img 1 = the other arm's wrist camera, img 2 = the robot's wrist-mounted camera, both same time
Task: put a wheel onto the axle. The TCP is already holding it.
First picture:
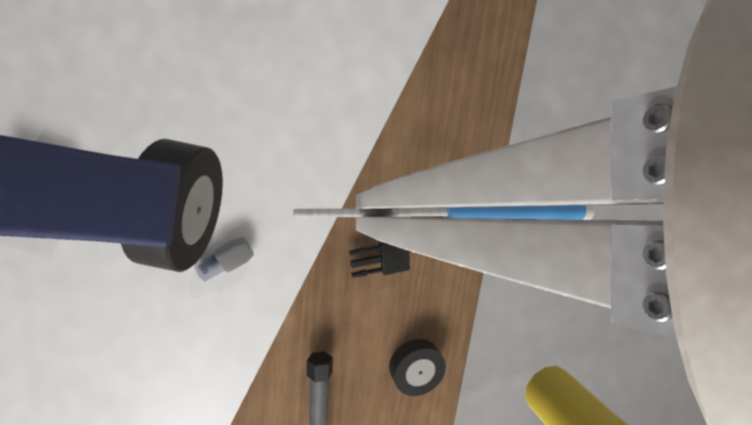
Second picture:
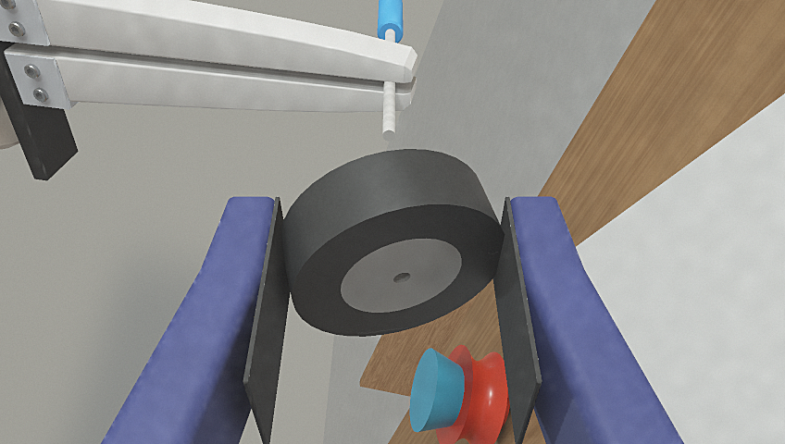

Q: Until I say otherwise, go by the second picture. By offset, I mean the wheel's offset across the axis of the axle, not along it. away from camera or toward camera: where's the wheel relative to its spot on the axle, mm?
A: away from camera, 1 mm
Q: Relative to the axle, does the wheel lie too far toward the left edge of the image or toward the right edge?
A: It lies too far toward the left edge.
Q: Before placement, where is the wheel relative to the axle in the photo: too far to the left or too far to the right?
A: It's too far to the left.
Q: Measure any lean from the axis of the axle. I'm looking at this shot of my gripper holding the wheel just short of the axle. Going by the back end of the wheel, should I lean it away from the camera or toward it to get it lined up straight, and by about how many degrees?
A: Toward the camera, 13°
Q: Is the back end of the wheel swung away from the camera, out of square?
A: Yes
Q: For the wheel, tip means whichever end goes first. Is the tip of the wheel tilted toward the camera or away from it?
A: toward
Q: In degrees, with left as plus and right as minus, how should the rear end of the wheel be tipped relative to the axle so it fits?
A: +15°
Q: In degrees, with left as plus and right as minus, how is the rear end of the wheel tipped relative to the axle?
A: -15°
